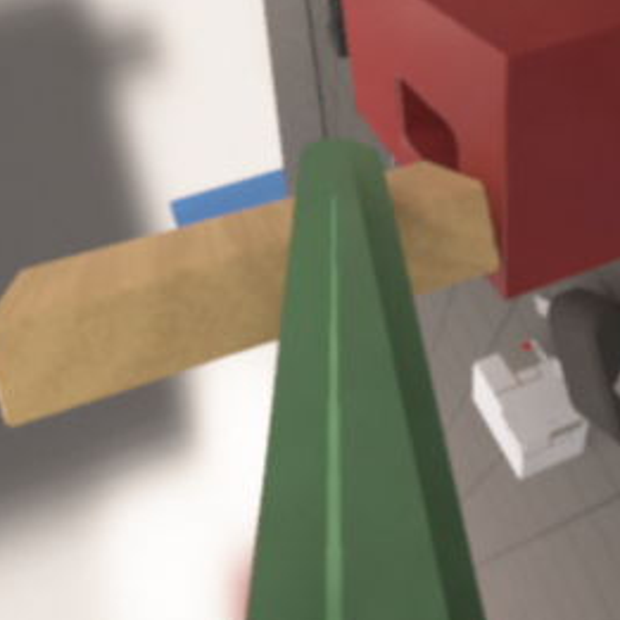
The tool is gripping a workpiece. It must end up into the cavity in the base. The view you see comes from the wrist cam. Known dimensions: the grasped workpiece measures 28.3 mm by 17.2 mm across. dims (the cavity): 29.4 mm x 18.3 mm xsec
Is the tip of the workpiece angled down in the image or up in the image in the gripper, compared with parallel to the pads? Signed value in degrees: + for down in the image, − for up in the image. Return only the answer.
-11.0
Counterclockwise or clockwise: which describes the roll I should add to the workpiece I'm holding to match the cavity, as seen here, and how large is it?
Clockwise, 23.2°.
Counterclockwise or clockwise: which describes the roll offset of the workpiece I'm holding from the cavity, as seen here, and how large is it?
Counterclockwise, 23.2°.
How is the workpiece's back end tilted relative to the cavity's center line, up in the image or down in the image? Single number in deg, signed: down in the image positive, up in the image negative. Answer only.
-1.8
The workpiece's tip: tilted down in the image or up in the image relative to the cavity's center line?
down
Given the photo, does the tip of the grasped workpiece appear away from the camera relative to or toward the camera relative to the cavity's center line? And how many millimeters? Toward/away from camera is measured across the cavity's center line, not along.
8 mm toward
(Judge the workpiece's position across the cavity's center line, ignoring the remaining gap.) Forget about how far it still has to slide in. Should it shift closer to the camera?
No
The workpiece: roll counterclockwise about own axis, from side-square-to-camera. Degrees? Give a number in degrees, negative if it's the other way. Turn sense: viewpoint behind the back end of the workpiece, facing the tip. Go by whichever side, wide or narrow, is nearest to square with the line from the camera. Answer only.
-19.7
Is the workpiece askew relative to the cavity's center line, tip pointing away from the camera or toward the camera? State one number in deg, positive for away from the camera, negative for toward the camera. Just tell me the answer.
1.5
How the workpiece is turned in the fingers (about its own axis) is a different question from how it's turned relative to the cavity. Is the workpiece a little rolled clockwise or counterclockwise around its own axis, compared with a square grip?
counterclockwise
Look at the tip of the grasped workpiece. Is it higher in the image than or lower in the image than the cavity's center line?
lower
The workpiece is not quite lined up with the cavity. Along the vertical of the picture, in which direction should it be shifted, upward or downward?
Upward
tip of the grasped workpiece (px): (459, 209)
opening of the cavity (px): (424, 138)
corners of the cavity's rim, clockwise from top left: (394, 74), (454, 135), (457, 208), (400, 139)
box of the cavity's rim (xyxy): [394, 74, 457, 208]
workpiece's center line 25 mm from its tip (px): (344, 243)
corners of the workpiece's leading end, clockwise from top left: (426, 162), (485, 185), (500, 267), (439, 229)
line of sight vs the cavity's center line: 70.6 deg
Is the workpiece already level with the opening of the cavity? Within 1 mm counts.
yes
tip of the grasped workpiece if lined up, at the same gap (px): (421, 138)
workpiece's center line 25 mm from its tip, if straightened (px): (344, 247)
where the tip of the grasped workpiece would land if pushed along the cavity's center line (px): (462, 209)
